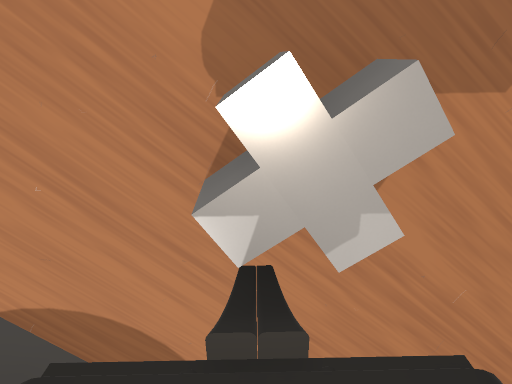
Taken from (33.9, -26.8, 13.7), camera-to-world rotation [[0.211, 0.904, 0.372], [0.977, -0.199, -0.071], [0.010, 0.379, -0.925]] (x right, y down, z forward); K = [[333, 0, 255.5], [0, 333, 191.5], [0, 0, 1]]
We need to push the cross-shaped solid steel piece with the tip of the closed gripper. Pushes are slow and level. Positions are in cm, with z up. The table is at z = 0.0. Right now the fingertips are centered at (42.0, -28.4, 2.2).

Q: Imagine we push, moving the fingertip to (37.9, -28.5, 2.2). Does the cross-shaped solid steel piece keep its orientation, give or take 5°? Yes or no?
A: No

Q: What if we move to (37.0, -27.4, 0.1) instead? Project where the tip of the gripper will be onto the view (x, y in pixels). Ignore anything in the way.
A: (254, 137)

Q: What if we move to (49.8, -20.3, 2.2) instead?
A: (454, 371)

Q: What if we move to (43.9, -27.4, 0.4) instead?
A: (285, 277)
